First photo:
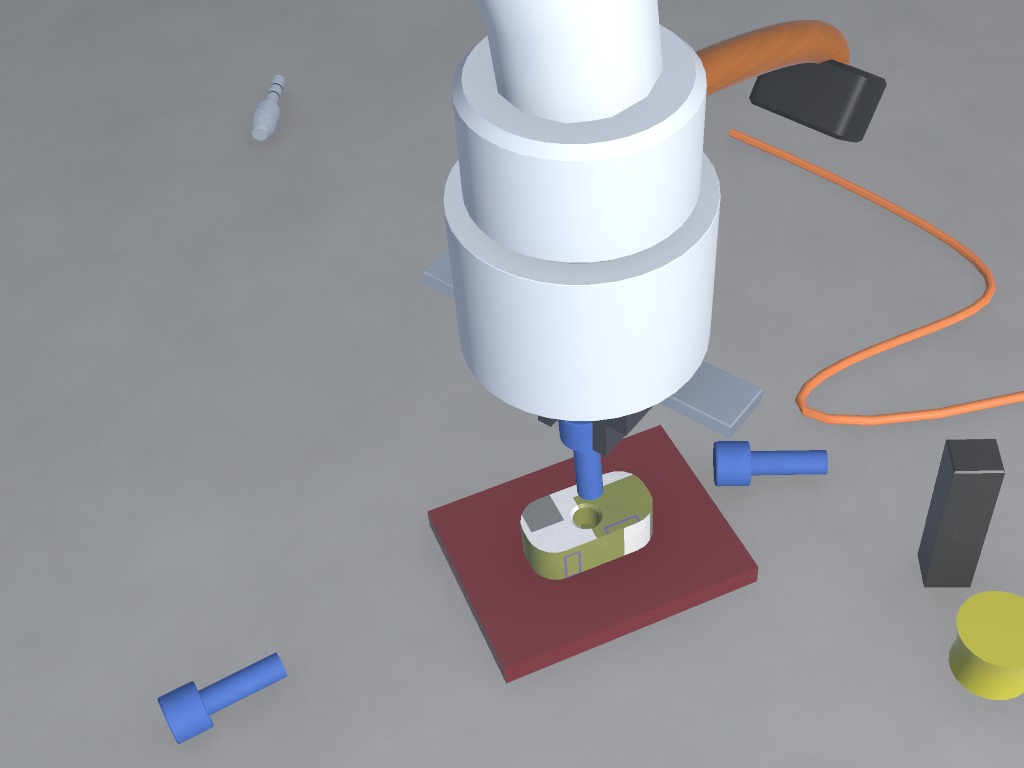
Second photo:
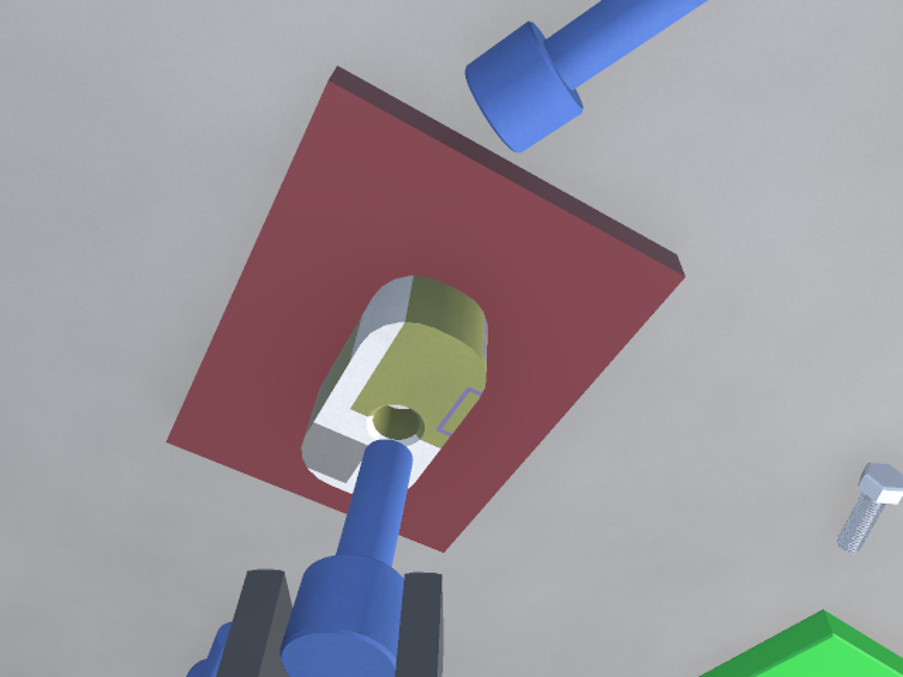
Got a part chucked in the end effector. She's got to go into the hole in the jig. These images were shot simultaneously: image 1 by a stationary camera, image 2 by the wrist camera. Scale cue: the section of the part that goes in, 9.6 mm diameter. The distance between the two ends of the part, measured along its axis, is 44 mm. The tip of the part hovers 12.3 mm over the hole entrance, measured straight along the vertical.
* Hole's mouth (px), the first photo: [586, 516]
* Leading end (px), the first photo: [590, 490]
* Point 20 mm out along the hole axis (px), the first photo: [584, 482]
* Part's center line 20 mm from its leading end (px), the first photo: [586, 453]
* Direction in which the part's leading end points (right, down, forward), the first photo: [0.10, 0.71, 0.70]
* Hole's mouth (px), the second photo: [395, 426]
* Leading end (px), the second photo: [388, 457]
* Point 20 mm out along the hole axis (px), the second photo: [383, 498]
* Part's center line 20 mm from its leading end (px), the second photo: [369, 539]
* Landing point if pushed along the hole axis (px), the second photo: [395, 415]
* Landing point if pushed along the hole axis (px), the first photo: [591, 511]
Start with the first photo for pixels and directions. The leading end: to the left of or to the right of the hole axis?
Right
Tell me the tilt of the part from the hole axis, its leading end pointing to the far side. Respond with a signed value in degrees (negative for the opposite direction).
-2
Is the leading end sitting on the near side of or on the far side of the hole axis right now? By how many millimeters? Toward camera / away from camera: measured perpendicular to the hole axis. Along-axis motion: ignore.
Far side, 2.3 mm
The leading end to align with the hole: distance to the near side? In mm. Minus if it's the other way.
2.3
